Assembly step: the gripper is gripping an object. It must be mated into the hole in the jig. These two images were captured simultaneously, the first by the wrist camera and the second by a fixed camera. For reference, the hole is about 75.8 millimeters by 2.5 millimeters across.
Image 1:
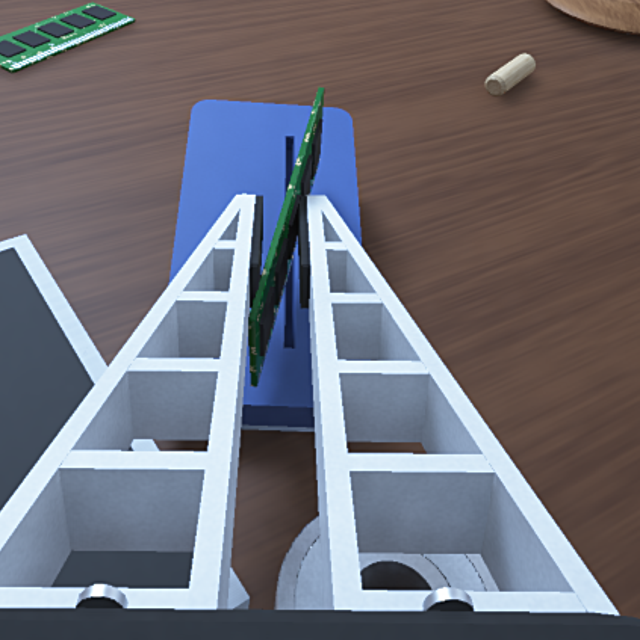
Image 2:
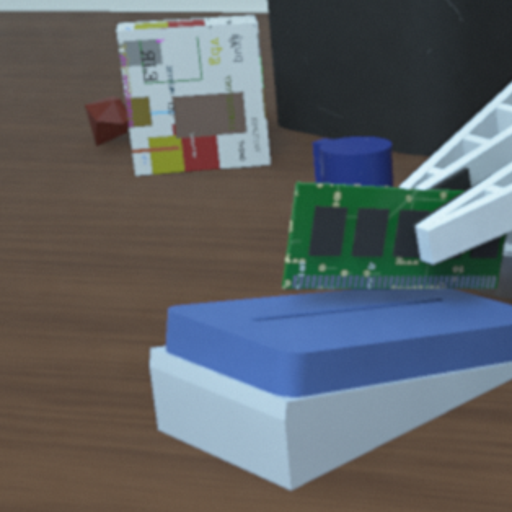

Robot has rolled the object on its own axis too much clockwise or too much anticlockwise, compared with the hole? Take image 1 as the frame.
clockwise
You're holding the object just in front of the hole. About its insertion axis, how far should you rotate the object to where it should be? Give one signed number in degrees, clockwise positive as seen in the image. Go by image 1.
-13°
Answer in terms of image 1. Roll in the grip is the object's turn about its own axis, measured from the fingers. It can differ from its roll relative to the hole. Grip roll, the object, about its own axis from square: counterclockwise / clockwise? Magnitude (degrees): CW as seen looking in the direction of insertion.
13° clockwise
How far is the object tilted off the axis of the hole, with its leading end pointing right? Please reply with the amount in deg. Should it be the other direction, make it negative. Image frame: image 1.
4
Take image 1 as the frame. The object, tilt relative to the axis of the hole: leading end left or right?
right
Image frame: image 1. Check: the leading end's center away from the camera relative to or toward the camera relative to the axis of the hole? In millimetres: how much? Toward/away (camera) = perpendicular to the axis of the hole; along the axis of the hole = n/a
14.9 mm toward
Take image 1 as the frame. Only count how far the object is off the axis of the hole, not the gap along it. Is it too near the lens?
Yes
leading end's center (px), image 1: x=289, y=261
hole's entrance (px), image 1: x=289, y=229
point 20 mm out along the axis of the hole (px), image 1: x=296, y=183
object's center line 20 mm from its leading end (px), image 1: x=290, y=214
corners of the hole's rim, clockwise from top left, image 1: x=286, y=138, x=294, y=138, x=294, y=344, x=284, y=344
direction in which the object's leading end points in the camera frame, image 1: [-0.02, 0.66, 0.75]
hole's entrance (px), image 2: x=356, y=308
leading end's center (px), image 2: x=395, y=288
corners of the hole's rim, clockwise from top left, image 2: x=252, y=318, x=439, y=298, x=445, y=300, x=258, y=320
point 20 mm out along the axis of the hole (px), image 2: x=362, y=240
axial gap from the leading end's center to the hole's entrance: 5.1 mm
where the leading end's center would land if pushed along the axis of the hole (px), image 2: x=393, y=305
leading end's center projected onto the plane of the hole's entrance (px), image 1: x=287, y=272
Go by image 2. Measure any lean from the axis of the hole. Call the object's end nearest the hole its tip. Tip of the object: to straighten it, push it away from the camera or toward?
Toward
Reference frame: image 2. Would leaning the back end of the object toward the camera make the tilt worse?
Yes
